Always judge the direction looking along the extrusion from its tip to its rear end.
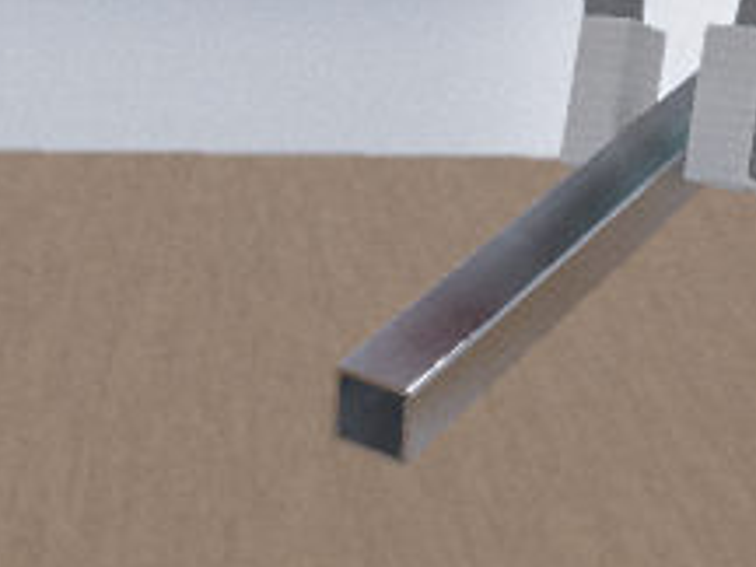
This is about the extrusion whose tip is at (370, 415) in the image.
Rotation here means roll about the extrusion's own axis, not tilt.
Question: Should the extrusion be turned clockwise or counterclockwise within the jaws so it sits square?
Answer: Counterclockwise
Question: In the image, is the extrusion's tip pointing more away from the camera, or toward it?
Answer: Toward
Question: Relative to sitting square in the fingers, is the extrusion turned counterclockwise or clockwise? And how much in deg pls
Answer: Clockwise, 14°
